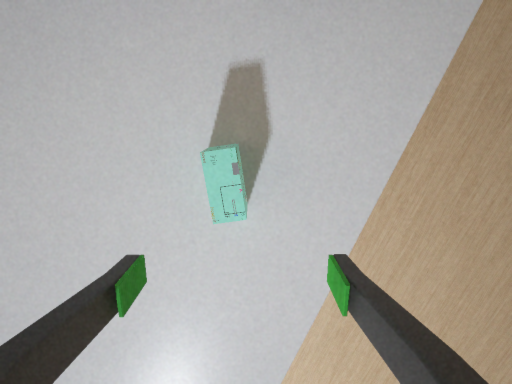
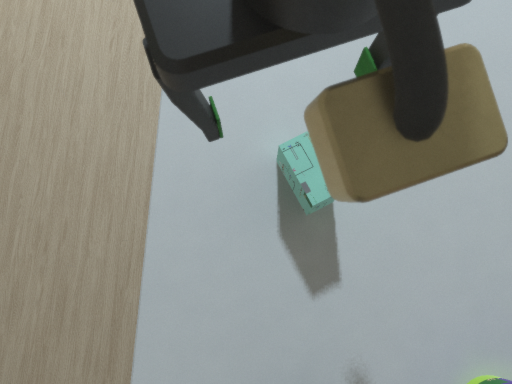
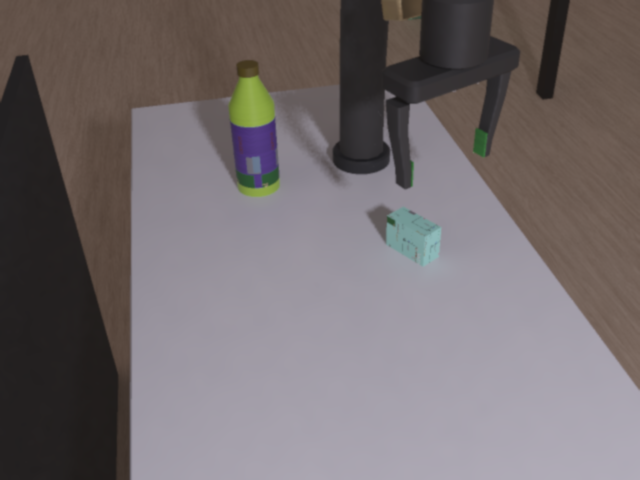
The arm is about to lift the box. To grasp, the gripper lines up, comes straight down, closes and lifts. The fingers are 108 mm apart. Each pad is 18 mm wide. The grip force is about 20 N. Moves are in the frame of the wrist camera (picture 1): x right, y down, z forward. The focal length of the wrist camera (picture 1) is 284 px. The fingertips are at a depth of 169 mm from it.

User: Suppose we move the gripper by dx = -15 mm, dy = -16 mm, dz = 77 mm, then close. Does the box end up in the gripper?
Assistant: No.

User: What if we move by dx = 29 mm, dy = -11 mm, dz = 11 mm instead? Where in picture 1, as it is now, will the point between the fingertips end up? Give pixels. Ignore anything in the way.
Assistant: (284, 245)

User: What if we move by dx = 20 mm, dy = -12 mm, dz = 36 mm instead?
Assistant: (267, 237)

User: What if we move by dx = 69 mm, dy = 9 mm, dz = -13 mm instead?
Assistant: (361, 291)

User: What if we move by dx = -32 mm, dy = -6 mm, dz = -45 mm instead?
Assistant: (156, 282)

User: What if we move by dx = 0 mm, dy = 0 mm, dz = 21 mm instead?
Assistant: (239, 259)

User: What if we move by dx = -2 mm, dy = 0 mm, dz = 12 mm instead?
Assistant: (234, 262)

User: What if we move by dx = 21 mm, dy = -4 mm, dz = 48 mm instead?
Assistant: (268, 246)

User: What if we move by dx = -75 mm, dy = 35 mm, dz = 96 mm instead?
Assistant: (163, 277)
